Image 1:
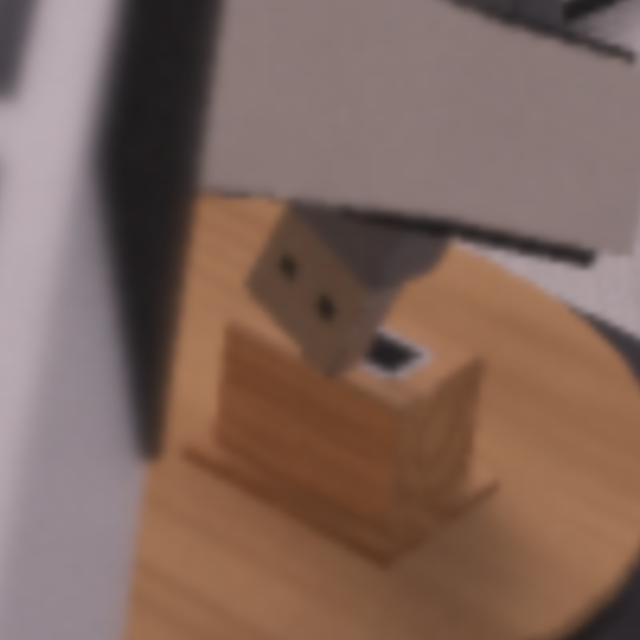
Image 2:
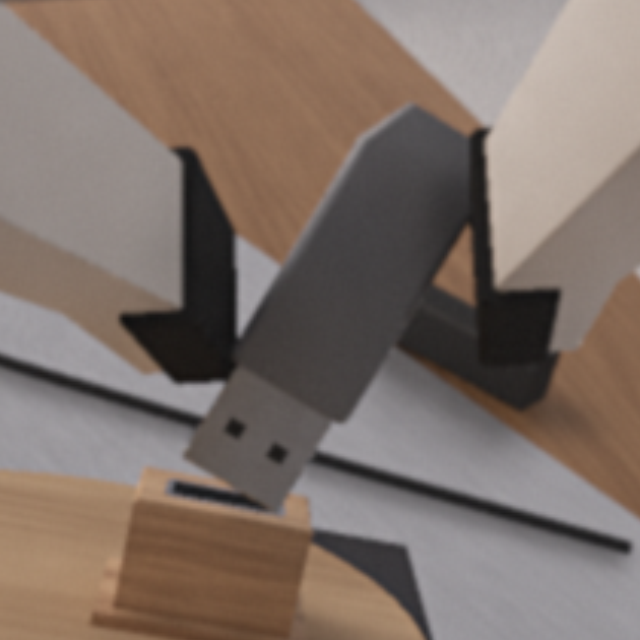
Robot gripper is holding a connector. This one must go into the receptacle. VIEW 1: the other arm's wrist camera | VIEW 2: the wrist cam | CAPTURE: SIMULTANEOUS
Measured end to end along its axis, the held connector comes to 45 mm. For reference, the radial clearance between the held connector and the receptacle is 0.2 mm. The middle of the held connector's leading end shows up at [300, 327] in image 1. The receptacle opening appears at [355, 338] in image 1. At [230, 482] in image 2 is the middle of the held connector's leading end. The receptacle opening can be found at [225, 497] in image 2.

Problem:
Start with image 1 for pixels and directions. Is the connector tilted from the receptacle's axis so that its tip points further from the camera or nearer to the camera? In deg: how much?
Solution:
Further, 8°
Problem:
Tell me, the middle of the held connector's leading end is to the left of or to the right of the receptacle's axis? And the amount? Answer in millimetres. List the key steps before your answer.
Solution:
Tip at [300, 327], receptacle at [355, 338]
Gap along the axis ≈ 4.6 mm
Pushed straight in, it lands at [295, 372]
Its miss has a component of 55.7 px to the left
Scale that way ≈ 11.22 px/mm
Offset = 55.7 / 11.22 = 5.0 mm
Answer: Left, 5.0 mm
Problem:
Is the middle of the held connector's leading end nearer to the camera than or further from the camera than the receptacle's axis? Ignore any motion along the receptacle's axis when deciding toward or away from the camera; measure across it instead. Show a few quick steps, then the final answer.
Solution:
Image 1: tip at [300, 327], receptacle at [355, 338]
Image 2: tip at [230, 482], receptacle at [225, 497]
Let g be the gap along the axis, d the offset away from image 1's camera, and s the offset to the right in image 1
s ≈ -5.0 mm
In image 1 it looks 0.4 mm out along the axis: 0.85 g + 0.53 d + 0.01 s = 0.4
In image 2 it looks 0.2 mm across the axis (right is positive): -0.62 d + 0.78 s = 0.2
Solving: g = 4.7 mm, d = -6.6 mm
Answer: Nearer
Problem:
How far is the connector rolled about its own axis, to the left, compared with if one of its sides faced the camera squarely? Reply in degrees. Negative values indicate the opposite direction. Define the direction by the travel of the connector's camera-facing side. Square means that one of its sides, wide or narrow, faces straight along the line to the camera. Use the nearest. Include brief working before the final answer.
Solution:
Across its tip, its midline runs from [258, 281] to [342, 375]
Square to the camera, that would run from [239, 295] to [360, 360]
So it's rolled about 30° to the left
Answer: 30
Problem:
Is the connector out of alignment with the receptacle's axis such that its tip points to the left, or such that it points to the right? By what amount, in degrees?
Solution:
Left, 18°
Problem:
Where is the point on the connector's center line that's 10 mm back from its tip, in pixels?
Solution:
[344, 245]
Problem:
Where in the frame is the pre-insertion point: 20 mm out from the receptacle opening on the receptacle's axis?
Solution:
[377, 143]
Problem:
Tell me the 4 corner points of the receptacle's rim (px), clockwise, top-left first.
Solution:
[285, 321], [319, 301], [425, 354], [391, 375]
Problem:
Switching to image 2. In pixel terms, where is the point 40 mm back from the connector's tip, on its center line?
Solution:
[422, 165]
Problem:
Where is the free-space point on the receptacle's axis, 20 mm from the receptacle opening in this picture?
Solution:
[261, 331]
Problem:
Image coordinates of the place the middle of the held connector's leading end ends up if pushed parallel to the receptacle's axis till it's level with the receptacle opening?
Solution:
[222, 521]
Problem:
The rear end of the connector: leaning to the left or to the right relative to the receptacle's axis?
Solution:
Right
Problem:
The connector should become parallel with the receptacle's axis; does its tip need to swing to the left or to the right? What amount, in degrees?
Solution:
Right, 19°
